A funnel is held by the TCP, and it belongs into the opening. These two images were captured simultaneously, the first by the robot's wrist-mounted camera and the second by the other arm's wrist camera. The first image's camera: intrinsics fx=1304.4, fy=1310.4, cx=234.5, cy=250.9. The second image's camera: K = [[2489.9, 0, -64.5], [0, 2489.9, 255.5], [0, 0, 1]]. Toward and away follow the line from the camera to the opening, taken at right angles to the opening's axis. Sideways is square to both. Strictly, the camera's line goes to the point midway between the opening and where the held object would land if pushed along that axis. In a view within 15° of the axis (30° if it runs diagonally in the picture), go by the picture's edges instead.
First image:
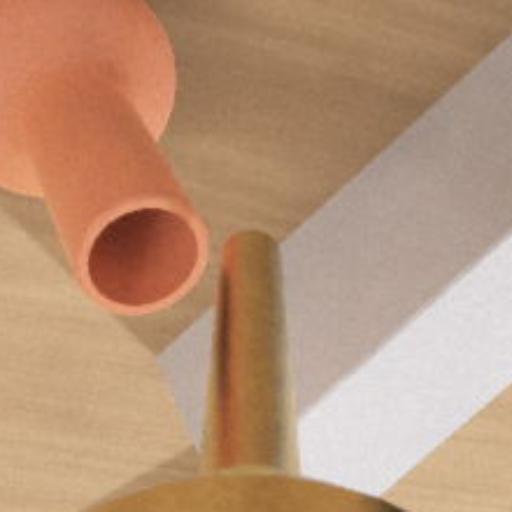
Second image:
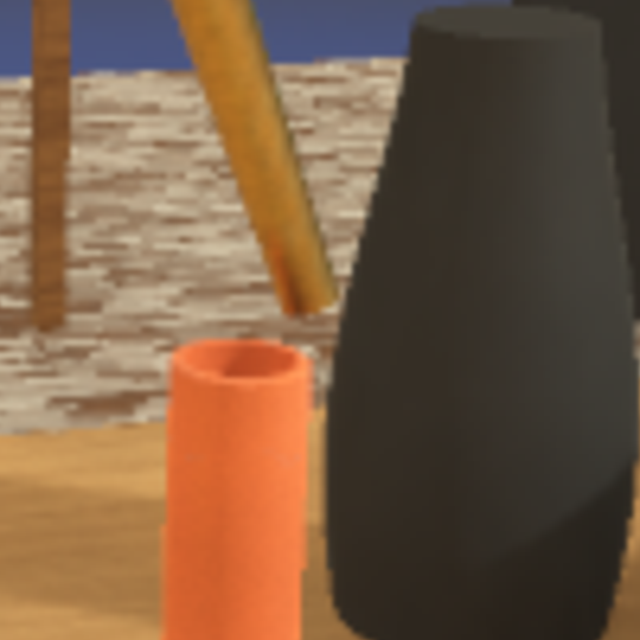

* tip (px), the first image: (250, 258)
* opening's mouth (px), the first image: (143, 257)
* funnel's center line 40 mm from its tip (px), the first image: (250, 454)
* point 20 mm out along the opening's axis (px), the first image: (193, 359)
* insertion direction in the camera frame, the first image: [-0.31, -0.51, 0.80]
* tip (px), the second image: (311, 302)
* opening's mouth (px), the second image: (240, 359)
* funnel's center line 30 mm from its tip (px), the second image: (233, 66)
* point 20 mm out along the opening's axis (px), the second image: (246, 187)
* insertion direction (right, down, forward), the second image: [0.00, 0.96, 0.28]
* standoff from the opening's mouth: 4.4 mm
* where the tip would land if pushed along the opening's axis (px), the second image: (309, 338)
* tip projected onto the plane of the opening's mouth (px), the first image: (238, 238)

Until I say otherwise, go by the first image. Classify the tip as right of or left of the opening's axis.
right

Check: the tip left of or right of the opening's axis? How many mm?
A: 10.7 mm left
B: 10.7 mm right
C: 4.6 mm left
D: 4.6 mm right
B

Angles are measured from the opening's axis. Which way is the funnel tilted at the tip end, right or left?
Right

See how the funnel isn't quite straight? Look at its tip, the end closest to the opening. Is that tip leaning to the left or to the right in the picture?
Right

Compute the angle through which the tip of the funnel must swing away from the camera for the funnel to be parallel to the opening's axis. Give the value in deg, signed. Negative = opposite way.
-15

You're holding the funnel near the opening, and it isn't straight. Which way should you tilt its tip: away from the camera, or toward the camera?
toward
